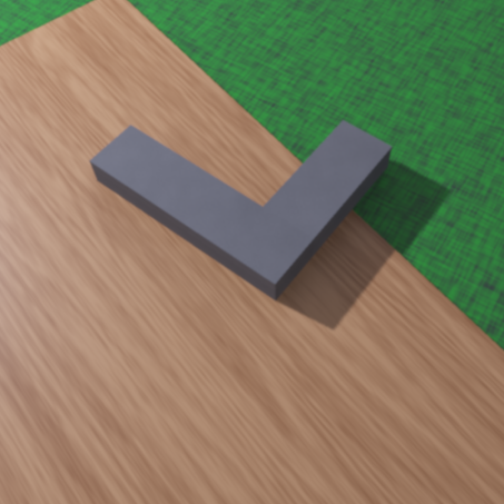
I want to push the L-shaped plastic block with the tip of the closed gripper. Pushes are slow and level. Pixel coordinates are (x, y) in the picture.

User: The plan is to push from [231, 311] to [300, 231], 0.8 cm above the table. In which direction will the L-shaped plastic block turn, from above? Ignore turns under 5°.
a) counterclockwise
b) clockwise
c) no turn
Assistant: a
